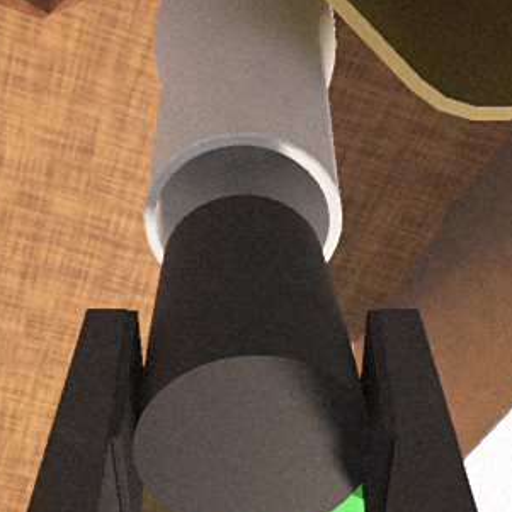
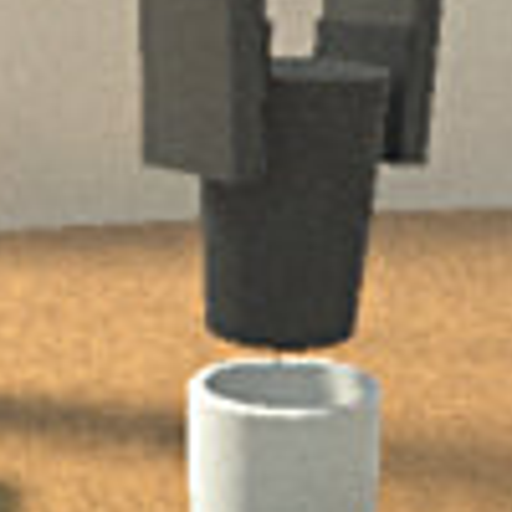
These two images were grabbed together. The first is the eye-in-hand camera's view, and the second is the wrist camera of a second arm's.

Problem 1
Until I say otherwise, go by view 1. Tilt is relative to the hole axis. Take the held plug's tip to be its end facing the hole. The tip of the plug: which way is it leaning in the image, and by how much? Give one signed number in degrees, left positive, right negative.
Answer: 2°

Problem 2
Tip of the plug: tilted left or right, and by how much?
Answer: Left by 2°

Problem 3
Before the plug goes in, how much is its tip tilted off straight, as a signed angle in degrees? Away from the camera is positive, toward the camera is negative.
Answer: +5°

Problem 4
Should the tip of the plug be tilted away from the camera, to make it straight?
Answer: No

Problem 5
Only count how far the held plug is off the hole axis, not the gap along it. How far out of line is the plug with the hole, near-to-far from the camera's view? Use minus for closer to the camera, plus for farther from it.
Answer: +1.6 mm

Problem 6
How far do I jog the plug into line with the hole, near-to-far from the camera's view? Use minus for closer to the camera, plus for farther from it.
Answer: -1.6 mm
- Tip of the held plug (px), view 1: (243, 267)
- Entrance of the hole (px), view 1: (242, 224)
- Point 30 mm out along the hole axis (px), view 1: (240, 347)
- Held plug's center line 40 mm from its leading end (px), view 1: (253, 440)
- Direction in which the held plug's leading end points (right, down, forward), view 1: [-0.04, -0.65, 0.76]
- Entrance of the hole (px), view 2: (286, 383)
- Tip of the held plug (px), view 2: (280, 325)
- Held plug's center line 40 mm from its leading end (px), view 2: (293, 80)
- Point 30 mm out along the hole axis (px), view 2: (291, 201)
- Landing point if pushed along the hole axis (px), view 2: (278, 380)
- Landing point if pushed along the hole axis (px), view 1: (243, 233)
